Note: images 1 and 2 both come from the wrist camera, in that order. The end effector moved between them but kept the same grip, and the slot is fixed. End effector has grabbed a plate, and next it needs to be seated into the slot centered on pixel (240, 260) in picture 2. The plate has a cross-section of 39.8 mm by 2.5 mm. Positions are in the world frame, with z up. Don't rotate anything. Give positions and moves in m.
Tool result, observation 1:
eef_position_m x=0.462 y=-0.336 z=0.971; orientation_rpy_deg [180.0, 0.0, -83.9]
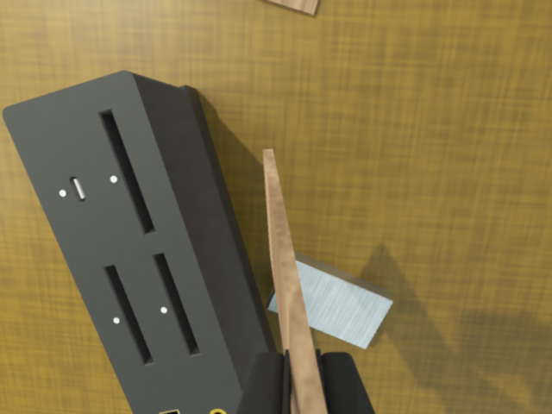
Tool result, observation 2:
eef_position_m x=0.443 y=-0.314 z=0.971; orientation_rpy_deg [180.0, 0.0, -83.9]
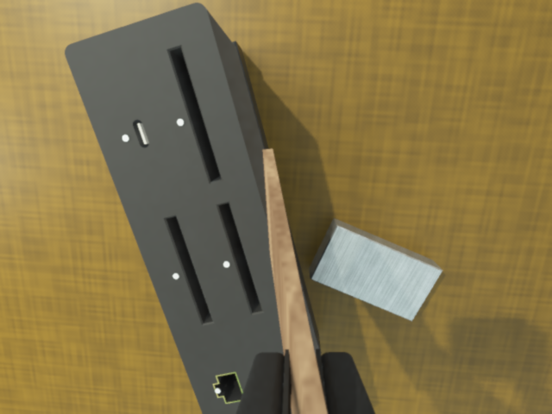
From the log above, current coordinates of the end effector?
x=0.443 y=-0.314 z=0.971
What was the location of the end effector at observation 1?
x=0.462 y=-0.336 z=0.971
